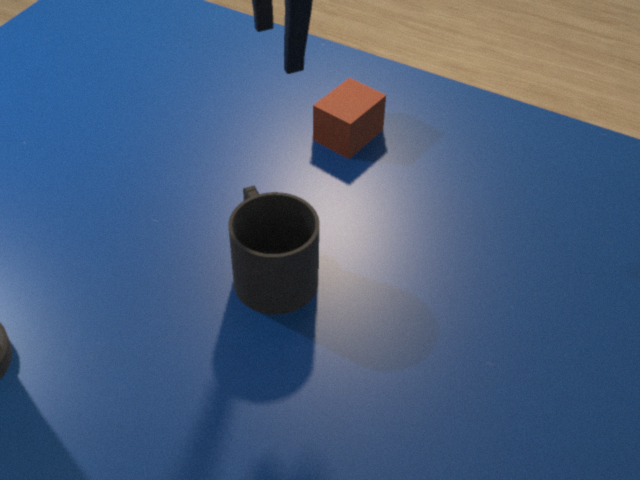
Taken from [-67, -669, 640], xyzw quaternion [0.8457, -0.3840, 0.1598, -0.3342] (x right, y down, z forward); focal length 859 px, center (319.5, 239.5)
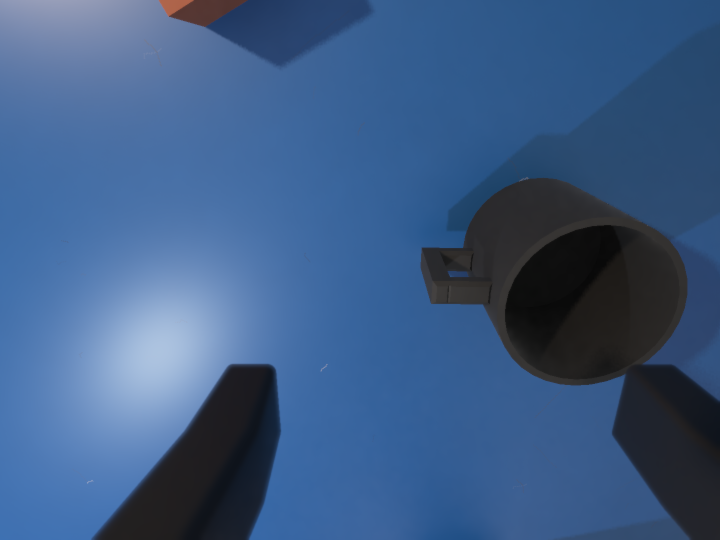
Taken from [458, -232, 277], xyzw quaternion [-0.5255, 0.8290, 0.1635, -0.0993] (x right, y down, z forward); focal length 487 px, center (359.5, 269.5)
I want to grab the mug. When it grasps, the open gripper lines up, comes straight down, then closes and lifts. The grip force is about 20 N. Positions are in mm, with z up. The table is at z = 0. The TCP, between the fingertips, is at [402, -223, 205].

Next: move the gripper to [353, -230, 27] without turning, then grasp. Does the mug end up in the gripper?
Yes.
